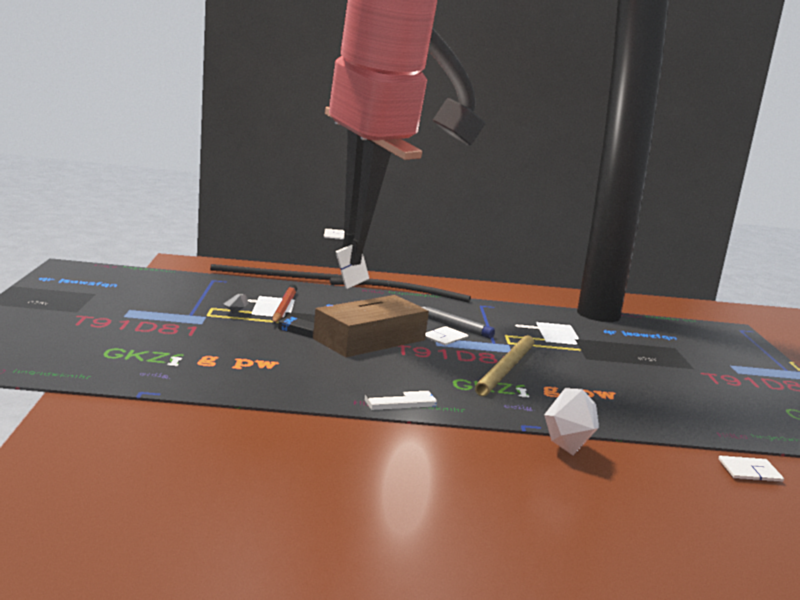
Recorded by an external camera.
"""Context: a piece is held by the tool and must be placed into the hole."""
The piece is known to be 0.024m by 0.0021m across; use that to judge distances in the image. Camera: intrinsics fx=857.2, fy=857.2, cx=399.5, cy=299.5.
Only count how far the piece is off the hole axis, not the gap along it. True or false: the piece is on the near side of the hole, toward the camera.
False
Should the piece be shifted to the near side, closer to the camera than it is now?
Yes
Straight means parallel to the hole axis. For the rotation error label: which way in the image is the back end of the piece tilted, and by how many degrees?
Left, 20°
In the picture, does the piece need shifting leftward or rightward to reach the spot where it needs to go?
It needs shifting rightward.
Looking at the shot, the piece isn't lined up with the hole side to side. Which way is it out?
Left
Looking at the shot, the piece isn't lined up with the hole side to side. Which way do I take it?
Right
